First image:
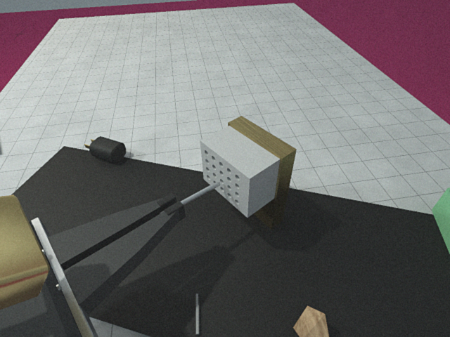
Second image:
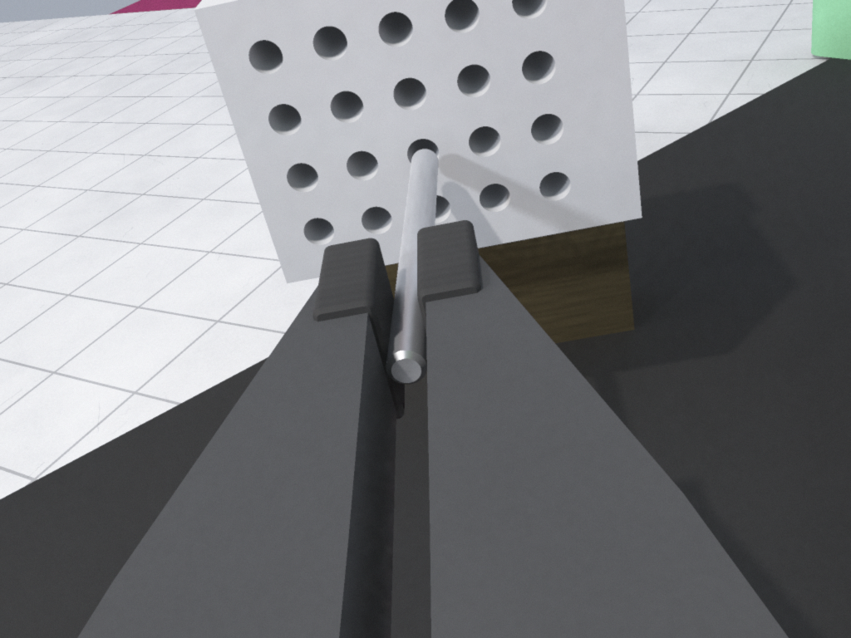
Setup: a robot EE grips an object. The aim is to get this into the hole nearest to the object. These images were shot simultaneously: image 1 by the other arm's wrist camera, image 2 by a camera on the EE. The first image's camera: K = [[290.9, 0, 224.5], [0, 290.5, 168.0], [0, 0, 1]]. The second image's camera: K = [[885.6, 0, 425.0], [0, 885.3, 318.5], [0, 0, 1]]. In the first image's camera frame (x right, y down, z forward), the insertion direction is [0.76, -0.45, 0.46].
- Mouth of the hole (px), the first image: (221, 181)
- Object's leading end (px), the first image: (219, 183)
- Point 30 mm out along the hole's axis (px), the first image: (196, 196)
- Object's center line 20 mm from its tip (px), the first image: (202, 192)
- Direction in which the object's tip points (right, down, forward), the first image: [0.79, -0.41, 0.46]
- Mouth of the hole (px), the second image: (423, 153)
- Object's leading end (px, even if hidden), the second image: (425, 160)
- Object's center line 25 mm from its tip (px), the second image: (419, 223)
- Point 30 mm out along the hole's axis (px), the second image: (424, 232)
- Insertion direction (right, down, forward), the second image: [-0.01, -0.54, 0.84]
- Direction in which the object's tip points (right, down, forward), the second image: [0.03, -0.53, 0.85]
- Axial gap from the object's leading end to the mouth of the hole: 3.3 mm
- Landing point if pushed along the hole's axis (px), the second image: (424, 153)
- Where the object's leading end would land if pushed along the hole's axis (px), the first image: (222, 181)
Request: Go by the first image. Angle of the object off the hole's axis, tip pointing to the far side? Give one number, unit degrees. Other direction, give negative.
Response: 0
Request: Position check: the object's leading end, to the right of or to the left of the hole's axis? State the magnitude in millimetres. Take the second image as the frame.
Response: Right, 0.3 mm
